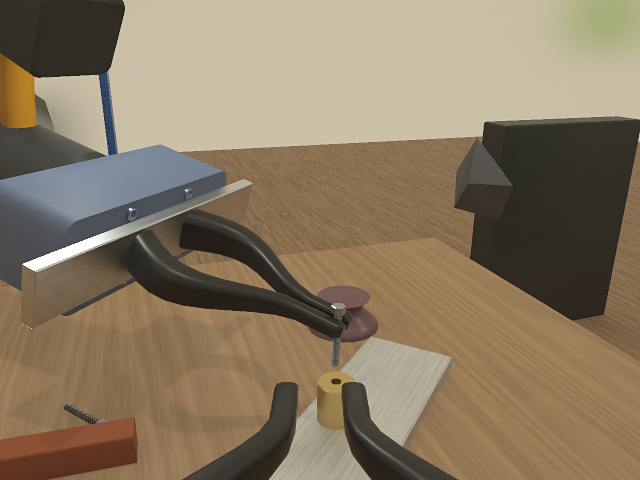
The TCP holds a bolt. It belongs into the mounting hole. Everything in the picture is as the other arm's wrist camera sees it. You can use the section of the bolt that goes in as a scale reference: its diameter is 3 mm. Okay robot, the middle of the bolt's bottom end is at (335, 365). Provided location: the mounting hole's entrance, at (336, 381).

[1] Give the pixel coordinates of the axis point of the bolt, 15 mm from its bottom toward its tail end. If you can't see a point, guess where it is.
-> (337, 330)
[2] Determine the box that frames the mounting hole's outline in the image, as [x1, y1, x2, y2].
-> [330, 378, 341, 384]
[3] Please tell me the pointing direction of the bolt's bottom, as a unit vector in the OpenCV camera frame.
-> [-0.04, 0.94, 0.32]
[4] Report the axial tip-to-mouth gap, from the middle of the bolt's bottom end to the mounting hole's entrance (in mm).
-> 6.9
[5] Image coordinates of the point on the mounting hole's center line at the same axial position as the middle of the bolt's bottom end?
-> (336, 365)
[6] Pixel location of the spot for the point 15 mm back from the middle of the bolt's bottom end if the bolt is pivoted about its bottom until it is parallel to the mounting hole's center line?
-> (335, 330)
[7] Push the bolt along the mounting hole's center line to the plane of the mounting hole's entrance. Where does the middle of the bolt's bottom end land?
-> (334, 381)
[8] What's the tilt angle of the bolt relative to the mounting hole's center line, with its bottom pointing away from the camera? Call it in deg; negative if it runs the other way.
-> -0.5
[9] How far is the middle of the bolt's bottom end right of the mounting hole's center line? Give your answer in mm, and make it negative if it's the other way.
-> -0.6
